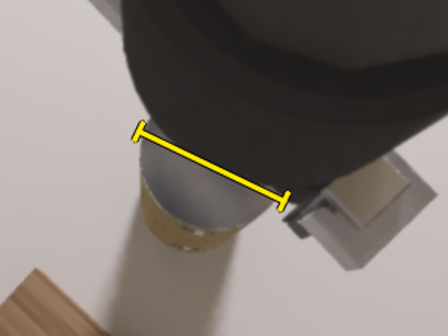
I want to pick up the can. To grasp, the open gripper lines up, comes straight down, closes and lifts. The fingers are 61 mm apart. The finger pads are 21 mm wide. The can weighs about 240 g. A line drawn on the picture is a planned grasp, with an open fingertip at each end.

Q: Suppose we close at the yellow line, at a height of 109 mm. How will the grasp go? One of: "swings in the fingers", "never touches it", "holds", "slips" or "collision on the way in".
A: holds
